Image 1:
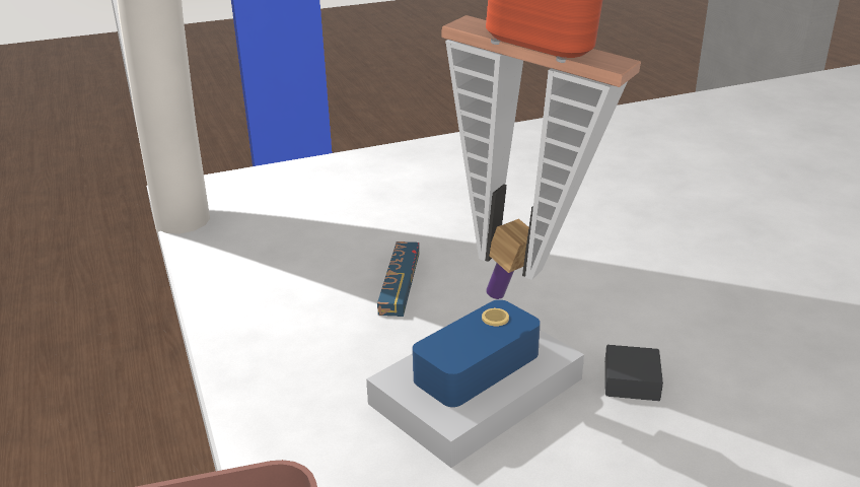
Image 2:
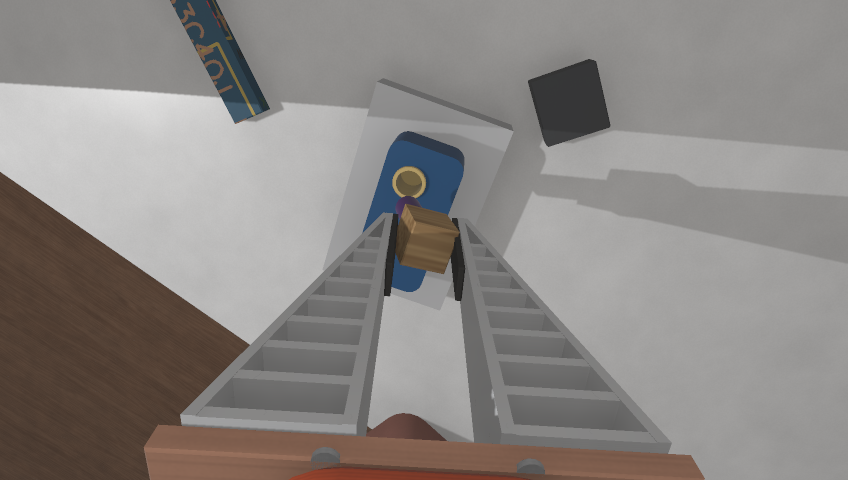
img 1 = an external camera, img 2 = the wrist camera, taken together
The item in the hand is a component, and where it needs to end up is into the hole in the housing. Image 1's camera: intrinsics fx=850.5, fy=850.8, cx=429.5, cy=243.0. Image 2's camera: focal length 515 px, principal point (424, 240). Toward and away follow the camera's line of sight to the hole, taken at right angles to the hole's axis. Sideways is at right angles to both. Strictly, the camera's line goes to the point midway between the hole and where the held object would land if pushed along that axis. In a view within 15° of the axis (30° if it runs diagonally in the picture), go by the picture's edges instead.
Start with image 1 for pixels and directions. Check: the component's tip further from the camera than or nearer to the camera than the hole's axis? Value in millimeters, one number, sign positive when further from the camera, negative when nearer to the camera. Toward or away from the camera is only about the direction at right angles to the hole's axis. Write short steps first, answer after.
Image 1: tip at (494, 294), hole at (495, 315)
Image 2: tip at (407, 206), hole at (408, 183)
Let g be the gap along the axis, d the offset away from image 1's camera, and s the offset to the right in image 1
s ≈ -0.9 mm
In image 1 it looks 12.0 mm out along the axis: 0.82 g + 0.57 d = 12.0
In image 2 it looks 9.6 mm out along the axis: 0.31 g - 0.65 d - 0.7 s = 9.6
Solving: g = 18.2 mm, d = -5.1 mm
Answer: -5.1
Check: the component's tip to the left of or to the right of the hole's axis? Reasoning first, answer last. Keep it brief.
Tip at (494, 294), hole at (495, 315)
Gap along the axis ≈ 18.2 mm
Pushed straight in, it lands at (493, 320)
Its miss has a component of 1.5 px to the left
Scale that way ≈ 1.73 px/mm
Offset = 1.5 / 1.73 = 0.9 mm
Answer: left
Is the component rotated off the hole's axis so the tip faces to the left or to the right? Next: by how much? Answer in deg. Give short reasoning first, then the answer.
Tip at (494, 294)
30 mm back along its center line: (510, 254)
If it were straight, that would be at (495, 248)
The difference has a component of 14.6 px to the right
At about 1.83 px/mm, that's 14.6 / 1.83 = 8.0 mm
Its rear end leans asin(8.0 / 30) = 15° that way, so its tip points to the left
Answer: left, 15 degrees
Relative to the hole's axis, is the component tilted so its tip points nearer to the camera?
no
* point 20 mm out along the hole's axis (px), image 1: (496, 286)
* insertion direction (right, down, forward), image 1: [0.02, 0.87, 0.49]
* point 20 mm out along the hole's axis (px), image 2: (403, 196)
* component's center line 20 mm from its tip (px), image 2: (416, 222)
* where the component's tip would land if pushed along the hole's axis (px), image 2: (412, 194)
